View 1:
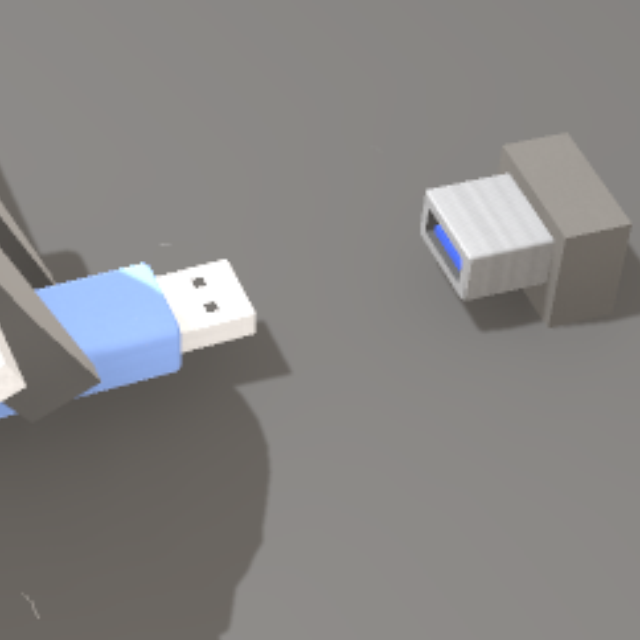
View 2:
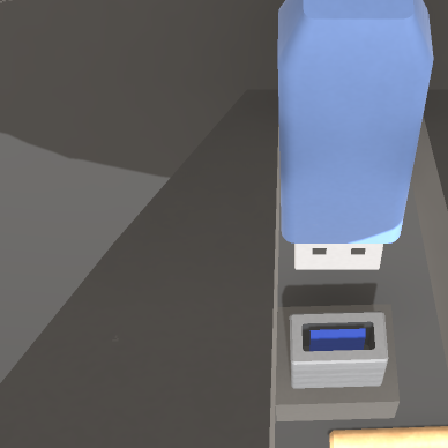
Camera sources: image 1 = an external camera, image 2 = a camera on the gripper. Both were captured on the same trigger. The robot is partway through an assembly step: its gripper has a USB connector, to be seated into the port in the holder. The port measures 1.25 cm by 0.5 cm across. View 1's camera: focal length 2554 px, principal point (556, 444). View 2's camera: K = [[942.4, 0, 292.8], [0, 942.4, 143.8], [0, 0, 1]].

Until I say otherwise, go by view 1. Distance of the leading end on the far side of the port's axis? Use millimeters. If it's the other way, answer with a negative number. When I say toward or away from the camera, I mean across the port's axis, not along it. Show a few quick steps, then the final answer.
View 1: leading end at (241, 296), port at (443, 245)
View 2: leading end at (336, 256), port at (338, 336)
Let g be the gap along the axis, d the offset away from view 1's camera, and s the offset downward in view 1
s ≈ 1.1 mm
In view 1 it looks 30.7 mm out along the axis: 0.93 g + 0.38 d = 30.7
In view 2 it looks 11.1 mm out along the axis: 0.34 g + 0.77 d + 0.54 s = 11.1
Solving: g = 33.5 mm, d = -1.1 mm
Answer: -1.1

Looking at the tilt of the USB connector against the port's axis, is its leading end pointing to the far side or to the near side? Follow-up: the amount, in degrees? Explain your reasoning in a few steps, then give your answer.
Leading end at (241, 296)
20 mm back along its center line: (111, 329)
If it were straight, that would be at (111, 323)
The difference has a component of 1.7 px to the far side
At about 1.77 px/mm, that's 1.7 / 1.77 = 1.0 mm
Its tail end leans asin(1.0 / 20) = 3° that way, so its leading end points to the near side
Answer: 3° to the near side

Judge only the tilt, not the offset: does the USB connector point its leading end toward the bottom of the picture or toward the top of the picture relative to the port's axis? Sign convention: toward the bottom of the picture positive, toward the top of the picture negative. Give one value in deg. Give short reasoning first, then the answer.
Leading end at (241, 296)
20 mm back along its center line: (111, 329)
If it were straight, that would be at (111, 323)
The difference has a component of 5.5 px toward the bottom of the picture
At about 6.94 px/mm, that's 5.5 / 6.94 = 0.8 mm
Its tail end leans asin(0.8 / 20) = 2° that way, so its leading end points toward the top of the picture
Answer: -2

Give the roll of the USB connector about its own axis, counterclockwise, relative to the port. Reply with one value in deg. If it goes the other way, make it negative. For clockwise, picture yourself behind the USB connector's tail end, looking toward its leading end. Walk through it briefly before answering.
Across its leading end, its midline runs from (226, 268) to (256, 323)
Matched to the port, that would run from (226, 269) to (256, 322)
So it's rolled about 2° clockwise
Answer: -2

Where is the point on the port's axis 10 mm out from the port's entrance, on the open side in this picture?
(383, 258)

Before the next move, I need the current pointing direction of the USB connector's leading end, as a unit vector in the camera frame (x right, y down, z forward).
[0.90, -0.26, 0.35]

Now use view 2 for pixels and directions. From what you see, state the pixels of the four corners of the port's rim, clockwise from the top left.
(301, 323), (373, 321), (375, 349), (302, 351)

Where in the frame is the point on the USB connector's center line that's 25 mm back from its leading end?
(344, 158)

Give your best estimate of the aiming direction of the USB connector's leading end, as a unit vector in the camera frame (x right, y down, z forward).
[0.00, 0.57, 0.82]

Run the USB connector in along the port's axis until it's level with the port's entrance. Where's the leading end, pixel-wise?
(329, 336)

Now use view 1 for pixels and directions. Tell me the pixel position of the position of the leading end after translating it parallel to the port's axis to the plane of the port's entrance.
(447, 251)
